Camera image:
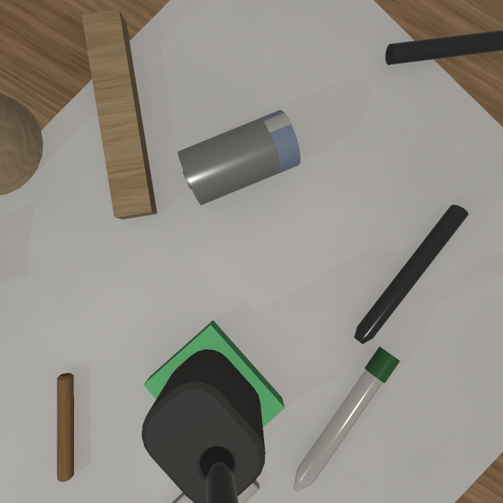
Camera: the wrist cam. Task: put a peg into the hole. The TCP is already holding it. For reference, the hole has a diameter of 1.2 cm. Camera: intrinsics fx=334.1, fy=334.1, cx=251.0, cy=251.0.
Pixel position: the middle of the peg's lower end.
[218, 469]

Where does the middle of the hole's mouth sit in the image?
[216, 465]

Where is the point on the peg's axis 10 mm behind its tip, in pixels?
[221, 490]

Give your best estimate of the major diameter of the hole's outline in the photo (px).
35

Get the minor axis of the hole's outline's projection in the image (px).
34

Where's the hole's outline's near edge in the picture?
[219, 447]

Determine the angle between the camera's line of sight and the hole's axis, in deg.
33

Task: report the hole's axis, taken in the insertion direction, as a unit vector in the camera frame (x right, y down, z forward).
[-0.02, 0.00, 1.00]

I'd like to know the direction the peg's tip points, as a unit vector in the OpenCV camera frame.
[-0.17, -0.02, 0.99]

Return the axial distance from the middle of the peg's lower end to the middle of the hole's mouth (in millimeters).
2.3

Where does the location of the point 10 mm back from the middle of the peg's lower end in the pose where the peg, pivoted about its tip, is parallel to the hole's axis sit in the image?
[216, 490]

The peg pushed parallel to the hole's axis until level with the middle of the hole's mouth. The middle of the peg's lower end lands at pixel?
[219, 464]

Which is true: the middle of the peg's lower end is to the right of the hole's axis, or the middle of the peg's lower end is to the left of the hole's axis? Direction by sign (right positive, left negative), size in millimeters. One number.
0.8

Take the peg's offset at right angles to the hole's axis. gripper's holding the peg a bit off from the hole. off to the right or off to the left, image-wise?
to the right

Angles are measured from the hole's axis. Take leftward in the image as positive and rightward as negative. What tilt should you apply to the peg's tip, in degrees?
-9°
